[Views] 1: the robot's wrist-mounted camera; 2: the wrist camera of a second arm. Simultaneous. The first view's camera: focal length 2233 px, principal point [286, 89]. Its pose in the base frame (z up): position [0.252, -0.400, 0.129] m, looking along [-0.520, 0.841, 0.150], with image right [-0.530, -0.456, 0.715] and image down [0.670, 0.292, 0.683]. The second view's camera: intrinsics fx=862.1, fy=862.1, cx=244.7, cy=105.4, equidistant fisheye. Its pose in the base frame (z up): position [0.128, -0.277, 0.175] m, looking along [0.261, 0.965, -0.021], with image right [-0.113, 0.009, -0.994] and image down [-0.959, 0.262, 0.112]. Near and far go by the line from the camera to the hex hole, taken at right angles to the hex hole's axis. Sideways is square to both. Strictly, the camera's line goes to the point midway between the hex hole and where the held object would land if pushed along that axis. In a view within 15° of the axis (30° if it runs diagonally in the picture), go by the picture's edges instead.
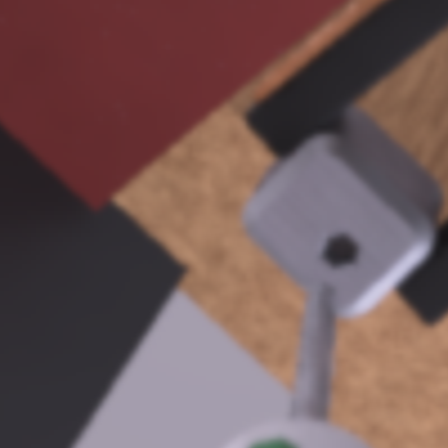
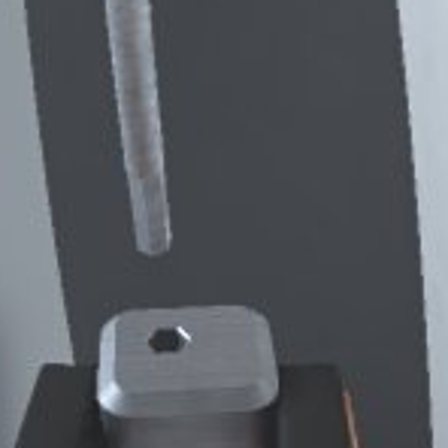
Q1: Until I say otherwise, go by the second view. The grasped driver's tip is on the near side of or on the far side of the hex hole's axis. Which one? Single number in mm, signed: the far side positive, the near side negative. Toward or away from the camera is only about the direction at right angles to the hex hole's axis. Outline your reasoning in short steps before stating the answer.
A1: The second view: tip at [154, 245], hex hole at [167, 339]
The first view: tip at [322, 295], hex hole at [339, 251]
Let g be the gap along the axis, d the offset away from the second view's camera, and s the offset to the right in the second view
s ≈ -0.7 mm
In the second view it looks 9.6 mm out along the axis: 0.75 g + 0.67 d = 9.6
In the first view it looks 5.2 mm out along the axis: 0.34 g + 0.89 d - 0.32 s = 5.2
Solving: g = 11.8 mm, d = 1.1 mm
Answer: 1.1

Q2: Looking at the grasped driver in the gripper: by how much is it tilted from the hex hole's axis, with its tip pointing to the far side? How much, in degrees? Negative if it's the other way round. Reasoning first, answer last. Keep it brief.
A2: If it were straight, the grasped driver would be seen about 55° from end-on
It's seen about 47° from end-on
Its rear end leans 55 - 47 = 8° to the near side, so its tip points to the far side
Answer: 8

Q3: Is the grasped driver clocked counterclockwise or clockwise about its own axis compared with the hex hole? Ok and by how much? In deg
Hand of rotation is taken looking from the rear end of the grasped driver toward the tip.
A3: Can't tell exactly from this view: probably between 3° counterclockwise and 36° counterclockwise. I'd look again from closer, or from another side.

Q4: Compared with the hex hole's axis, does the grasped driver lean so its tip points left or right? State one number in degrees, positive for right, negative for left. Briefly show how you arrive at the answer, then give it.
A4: Tip at [154, 245]
20 mm back along its center line: [134, 75]
If it were straight, that would be at [143, 62]
The difference has a component of 9.1 px left
At about 11.31 px/mm, that's 9.1 / 11.31 = 0.8 mm
Its rear end leans asin(0.8 / 20) = 2° that way, so its tip points right
Answer: 2
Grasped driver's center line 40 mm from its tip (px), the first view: [309, 413]
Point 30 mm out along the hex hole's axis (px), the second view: [152, 85]
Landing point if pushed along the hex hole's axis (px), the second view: [160, 332]
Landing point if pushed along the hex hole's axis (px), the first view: [336, 261]
